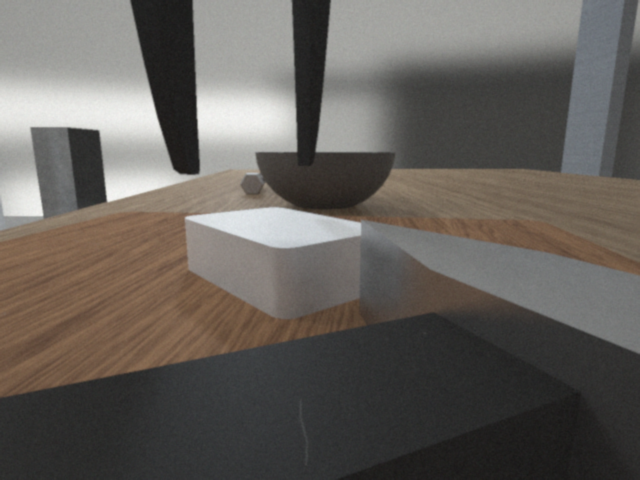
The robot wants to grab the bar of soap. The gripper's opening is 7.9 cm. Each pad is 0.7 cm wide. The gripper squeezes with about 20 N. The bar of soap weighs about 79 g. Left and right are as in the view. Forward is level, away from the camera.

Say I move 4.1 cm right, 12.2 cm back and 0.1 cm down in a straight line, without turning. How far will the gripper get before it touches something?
All the way
